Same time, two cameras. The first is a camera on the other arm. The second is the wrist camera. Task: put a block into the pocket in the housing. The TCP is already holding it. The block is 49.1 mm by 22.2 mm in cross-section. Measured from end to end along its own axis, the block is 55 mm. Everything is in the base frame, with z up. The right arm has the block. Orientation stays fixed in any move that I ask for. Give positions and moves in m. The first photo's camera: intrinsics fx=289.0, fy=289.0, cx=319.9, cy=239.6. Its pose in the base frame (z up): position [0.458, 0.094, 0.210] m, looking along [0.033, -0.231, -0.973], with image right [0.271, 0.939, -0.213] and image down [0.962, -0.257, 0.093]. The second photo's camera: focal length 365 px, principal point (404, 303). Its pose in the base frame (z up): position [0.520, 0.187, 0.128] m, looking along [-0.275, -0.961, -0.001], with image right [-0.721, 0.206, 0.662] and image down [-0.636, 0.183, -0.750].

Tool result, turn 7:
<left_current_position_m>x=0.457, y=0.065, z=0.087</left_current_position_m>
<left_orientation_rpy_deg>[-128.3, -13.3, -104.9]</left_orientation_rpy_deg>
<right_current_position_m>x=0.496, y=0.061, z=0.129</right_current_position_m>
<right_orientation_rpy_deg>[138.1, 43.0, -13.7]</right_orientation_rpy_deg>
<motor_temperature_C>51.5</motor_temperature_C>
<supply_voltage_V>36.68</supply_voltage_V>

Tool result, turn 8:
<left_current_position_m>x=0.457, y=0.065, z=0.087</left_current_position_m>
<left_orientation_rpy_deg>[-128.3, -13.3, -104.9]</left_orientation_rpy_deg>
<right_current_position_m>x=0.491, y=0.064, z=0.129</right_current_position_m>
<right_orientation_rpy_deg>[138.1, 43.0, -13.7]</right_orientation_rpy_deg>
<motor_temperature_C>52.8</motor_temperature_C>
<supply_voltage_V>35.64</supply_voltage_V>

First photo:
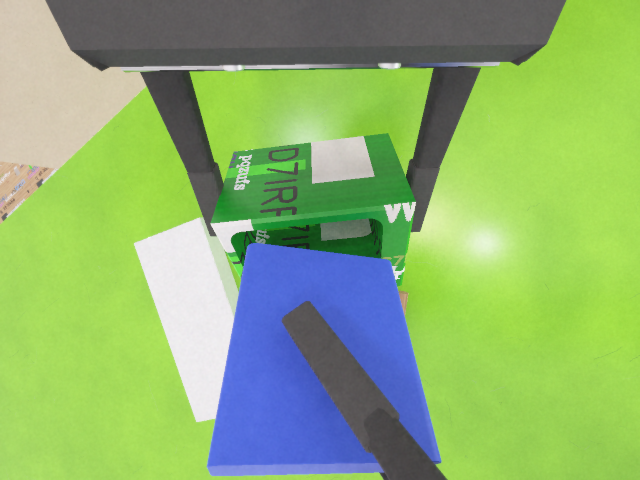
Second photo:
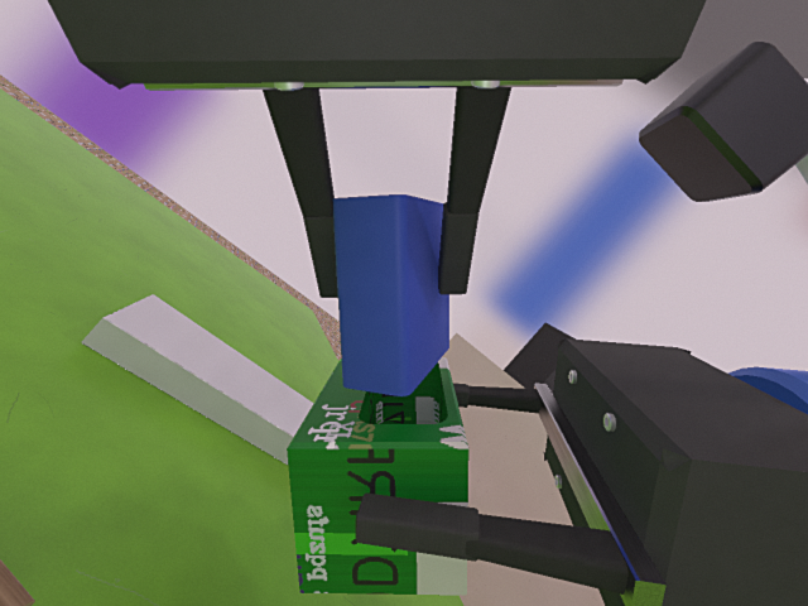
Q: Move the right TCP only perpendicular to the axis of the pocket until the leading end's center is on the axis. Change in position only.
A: x=-0.001, y=-0.002, z=0.001

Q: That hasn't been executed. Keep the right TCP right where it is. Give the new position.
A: x=0.491, y=0.064, z=0.129
